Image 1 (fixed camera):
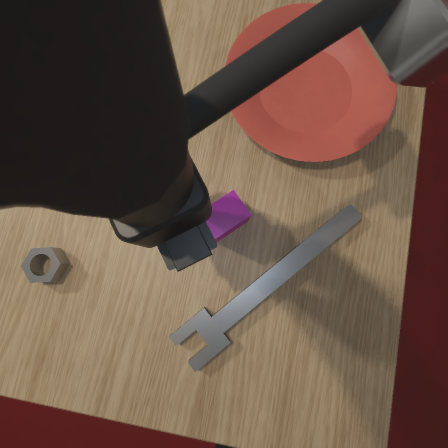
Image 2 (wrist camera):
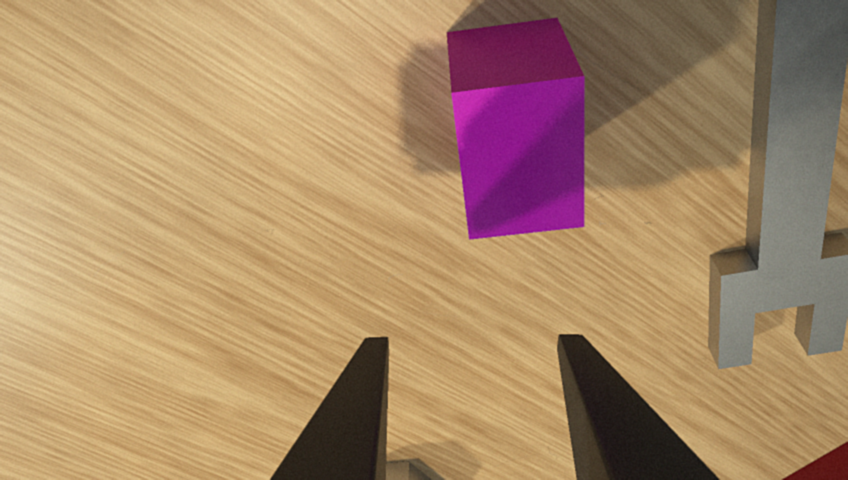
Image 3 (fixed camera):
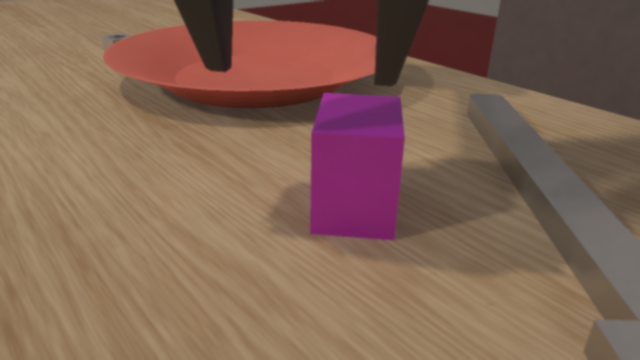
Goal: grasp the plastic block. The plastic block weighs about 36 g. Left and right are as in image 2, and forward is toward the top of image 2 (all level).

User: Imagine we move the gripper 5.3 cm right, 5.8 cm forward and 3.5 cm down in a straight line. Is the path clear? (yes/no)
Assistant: no
